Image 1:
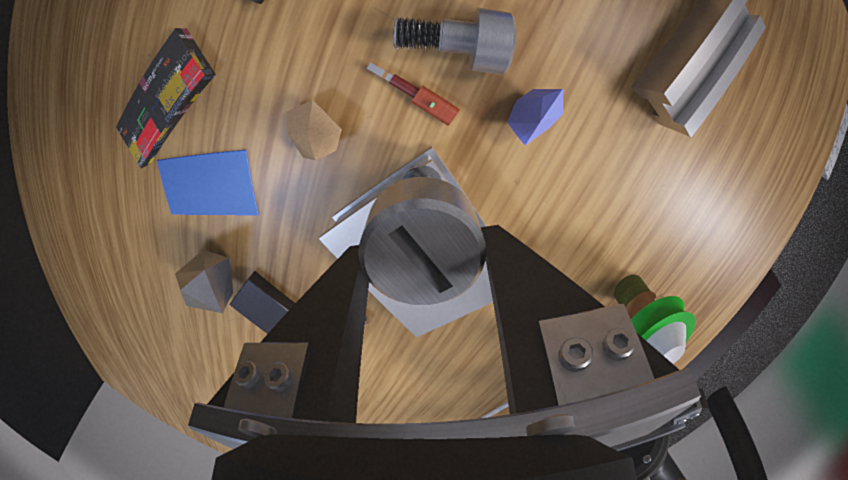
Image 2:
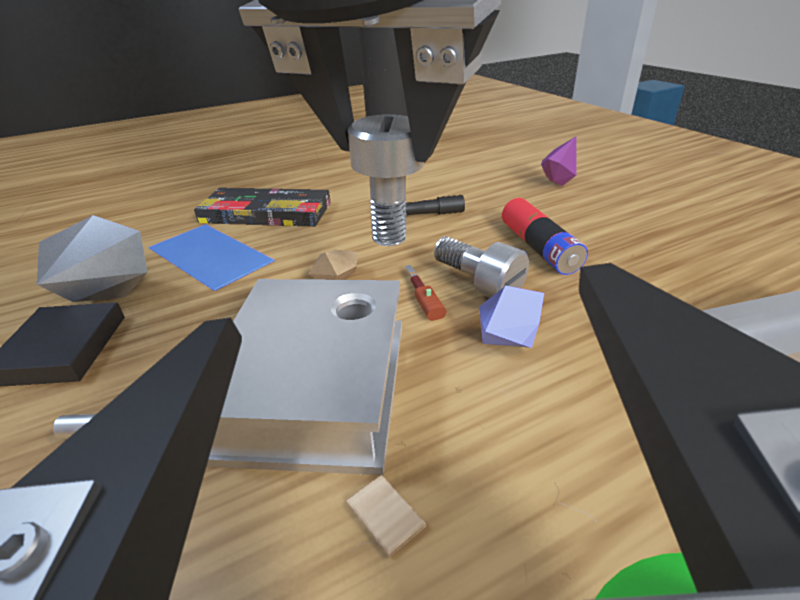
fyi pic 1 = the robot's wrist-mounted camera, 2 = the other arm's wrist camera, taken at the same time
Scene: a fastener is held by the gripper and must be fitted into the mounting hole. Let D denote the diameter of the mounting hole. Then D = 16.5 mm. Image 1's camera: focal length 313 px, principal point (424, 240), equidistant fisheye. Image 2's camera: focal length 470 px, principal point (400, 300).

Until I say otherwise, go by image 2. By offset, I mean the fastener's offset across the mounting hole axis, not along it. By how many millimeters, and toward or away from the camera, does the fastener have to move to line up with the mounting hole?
18.4 mm toward the camera.
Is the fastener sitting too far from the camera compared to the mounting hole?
Yes
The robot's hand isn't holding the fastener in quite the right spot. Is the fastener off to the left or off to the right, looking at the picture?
It's off to the right.
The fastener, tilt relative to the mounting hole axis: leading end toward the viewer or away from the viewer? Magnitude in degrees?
Away, 2 deg
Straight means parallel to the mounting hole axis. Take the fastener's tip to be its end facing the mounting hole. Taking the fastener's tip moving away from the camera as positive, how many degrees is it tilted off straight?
2°
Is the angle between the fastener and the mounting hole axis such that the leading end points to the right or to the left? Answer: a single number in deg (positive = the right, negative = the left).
-2
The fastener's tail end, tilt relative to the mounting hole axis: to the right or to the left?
Right
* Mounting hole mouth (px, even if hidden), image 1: (423, 219)
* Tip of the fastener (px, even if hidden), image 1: (422, 184)
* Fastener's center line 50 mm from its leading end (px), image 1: (422, 259)
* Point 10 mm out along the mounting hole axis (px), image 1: (422, 229)
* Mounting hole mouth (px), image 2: (353, 306)
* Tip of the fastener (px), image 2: (389, 238)
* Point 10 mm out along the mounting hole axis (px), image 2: (351, 287)
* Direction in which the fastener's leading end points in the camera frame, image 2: [0.01, 0.80, 0.60]
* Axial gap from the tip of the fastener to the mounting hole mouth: 23.1 mm
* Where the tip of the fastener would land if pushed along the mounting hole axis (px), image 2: (391, 280)
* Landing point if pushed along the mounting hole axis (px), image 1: (424, 166)
